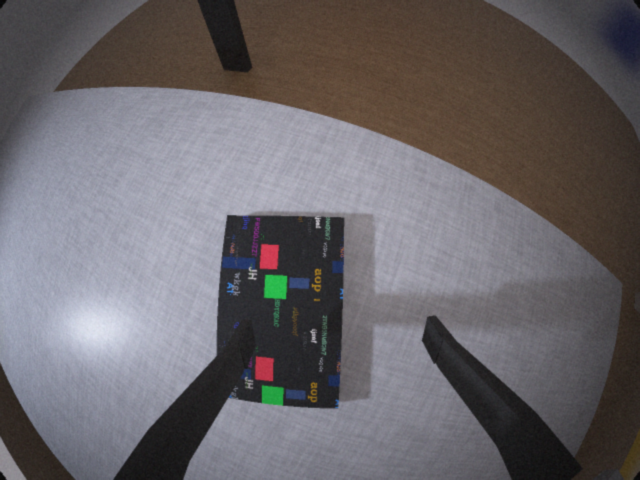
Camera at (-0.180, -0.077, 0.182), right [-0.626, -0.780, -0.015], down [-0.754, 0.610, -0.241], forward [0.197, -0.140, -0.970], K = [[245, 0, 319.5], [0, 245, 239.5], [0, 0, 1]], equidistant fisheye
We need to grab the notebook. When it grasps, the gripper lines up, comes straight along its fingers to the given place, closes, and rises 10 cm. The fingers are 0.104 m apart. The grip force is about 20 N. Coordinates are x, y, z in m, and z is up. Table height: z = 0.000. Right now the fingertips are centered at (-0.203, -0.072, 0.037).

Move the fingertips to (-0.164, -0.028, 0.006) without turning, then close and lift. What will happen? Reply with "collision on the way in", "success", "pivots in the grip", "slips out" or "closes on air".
collision on the way in

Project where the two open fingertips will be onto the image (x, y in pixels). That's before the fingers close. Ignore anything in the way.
(194, 317) and (328, 324)

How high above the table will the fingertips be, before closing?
0.006 m
